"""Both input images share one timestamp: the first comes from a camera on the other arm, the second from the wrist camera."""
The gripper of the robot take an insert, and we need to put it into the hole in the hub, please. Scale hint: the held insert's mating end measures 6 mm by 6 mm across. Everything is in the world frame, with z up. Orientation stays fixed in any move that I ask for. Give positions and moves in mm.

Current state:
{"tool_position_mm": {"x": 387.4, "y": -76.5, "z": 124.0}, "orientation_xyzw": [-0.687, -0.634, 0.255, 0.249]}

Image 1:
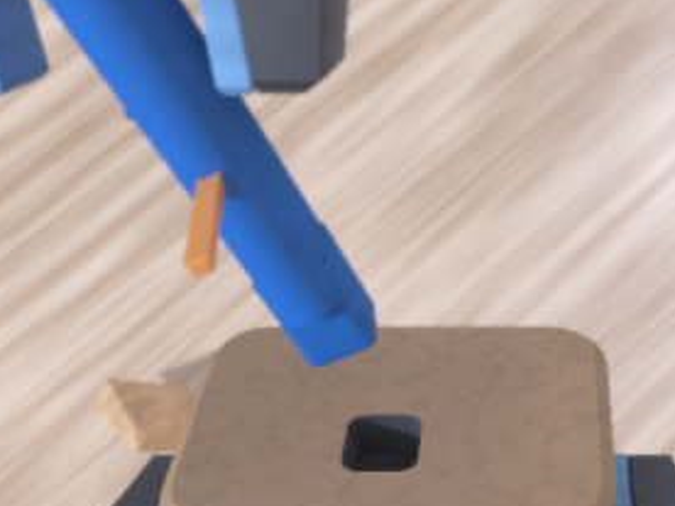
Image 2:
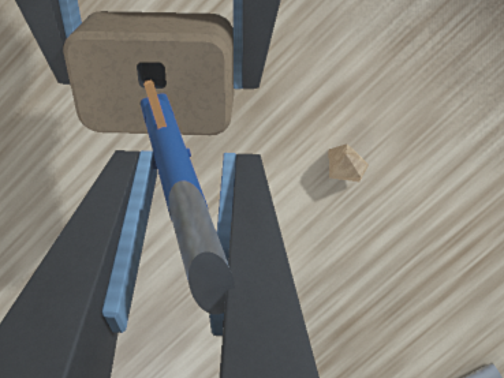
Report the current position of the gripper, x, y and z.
{"x": 387.4, "y": -76.5, "z": 124.0}

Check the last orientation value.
[-0.687, -0.634, 0.255, 0.249]
